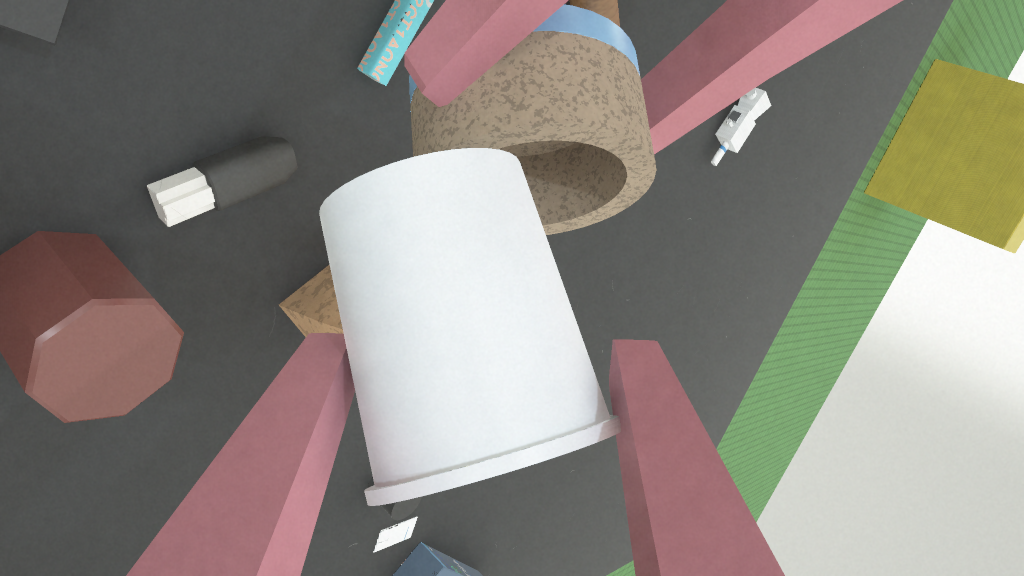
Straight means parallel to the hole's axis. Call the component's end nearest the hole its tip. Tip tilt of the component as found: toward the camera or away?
As found, the tip is tilted 10.1° toward the camera.
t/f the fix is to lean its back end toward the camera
true
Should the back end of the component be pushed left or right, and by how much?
Left, 10.8°
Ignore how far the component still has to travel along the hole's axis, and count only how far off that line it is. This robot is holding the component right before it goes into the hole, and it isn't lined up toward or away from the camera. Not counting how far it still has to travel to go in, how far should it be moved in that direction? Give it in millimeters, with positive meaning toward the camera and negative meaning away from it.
-24 mm
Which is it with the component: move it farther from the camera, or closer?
Move it farther from the camera, 24 mm.
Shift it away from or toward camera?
Away
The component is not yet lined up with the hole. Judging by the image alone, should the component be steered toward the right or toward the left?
Toward the right
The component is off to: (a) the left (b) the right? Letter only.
a
